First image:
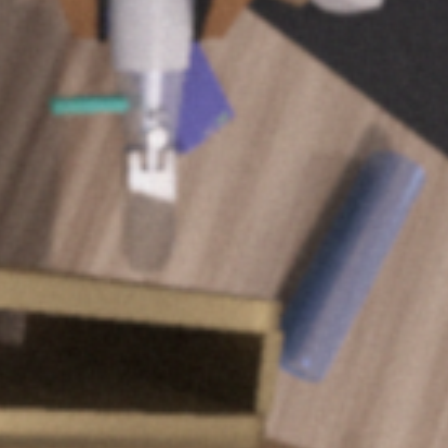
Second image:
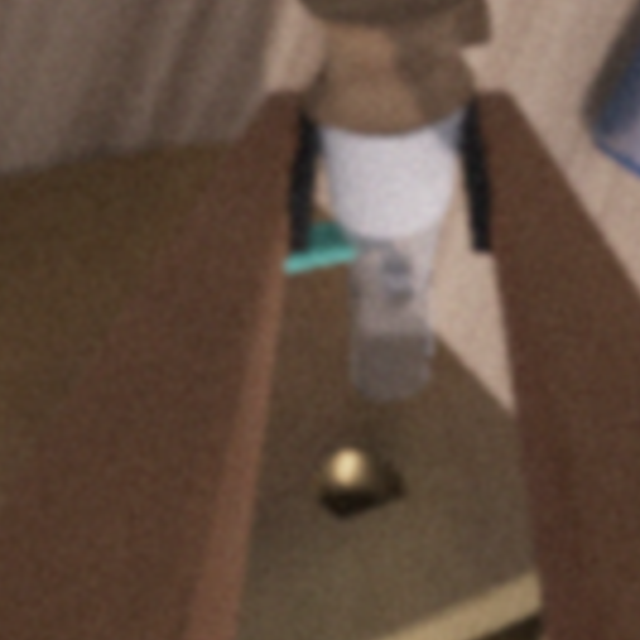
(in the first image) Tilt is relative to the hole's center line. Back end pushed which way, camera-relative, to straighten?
Away from the camera.
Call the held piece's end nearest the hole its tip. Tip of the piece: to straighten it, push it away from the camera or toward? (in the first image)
Toward
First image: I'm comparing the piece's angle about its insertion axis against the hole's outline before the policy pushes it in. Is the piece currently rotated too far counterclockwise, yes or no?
No.
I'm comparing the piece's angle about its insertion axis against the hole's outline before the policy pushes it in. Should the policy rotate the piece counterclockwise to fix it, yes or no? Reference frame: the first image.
Yes.
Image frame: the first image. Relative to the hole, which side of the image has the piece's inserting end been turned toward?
Right
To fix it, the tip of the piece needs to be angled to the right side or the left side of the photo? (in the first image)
It needs to be angled to the left side.
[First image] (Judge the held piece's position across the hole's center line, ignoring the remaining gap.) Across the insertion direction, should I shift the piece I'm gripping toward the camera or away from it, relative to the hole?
I should shift it toward the camera.
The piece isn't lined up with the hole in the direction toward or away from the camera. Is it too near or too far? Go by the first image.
Too far
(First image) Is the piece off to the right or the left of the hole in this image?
The right
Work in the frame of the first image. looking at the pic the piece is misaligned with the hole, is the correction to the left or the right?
to the left
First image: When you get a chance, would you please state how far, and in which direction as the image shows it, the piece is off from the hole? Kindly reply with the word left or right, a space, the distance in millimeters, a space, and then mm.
right 2.2 mm
